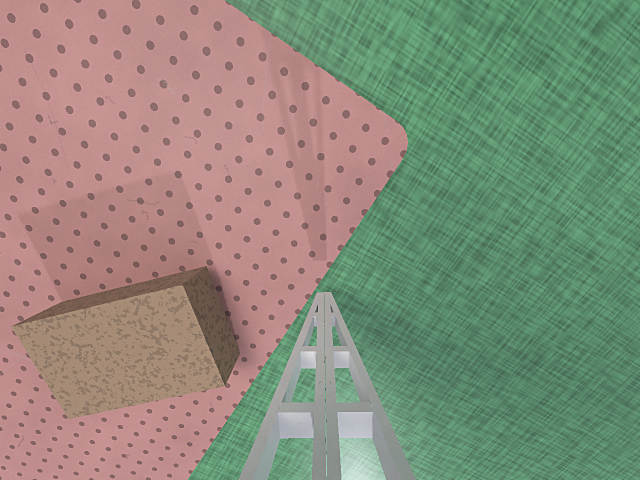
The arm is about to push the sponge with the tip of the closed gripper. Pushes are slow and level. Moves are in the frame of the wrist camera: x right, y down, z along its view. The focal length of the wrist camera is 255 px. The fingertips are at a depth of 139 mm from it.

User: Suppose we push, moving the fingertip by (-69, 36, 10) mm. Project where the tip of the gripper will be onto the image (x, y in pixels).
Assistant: (205, 353)

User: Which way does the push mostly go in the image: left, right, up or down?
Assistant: left

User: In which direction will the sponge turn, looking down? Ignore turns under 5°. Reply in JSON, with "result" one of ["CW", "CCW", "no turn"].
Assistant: {"result": "CW"}

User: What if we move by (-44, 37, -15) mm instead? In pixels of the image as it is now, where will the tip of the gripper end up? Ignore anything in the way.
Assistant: (234, 379)
